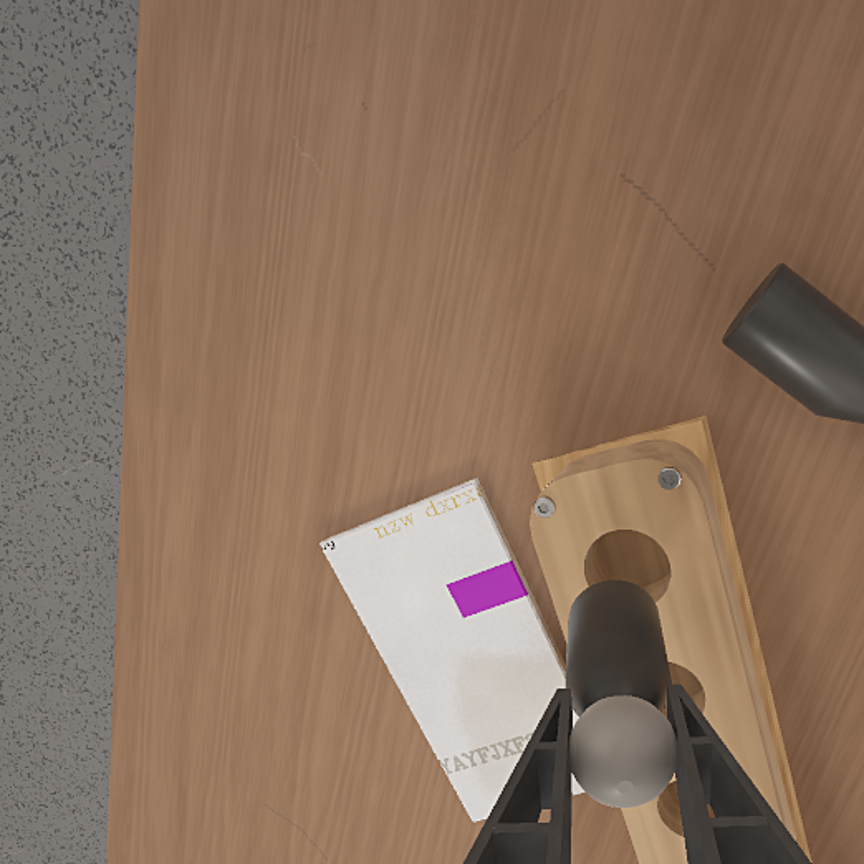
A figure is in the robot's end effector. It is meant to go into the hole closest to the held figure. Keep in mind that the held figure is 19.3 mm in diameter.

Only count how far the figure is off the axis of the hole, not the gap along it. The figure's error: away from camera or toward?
Away from the camera.
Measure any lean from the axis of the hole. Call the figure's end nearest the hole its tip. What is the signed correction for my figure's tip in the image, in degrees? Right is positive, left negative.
12°
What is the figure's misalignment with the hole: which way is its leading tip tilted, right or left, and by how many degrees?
Left, 12 degrees
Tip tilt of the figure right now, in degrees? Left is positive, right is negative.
+12°
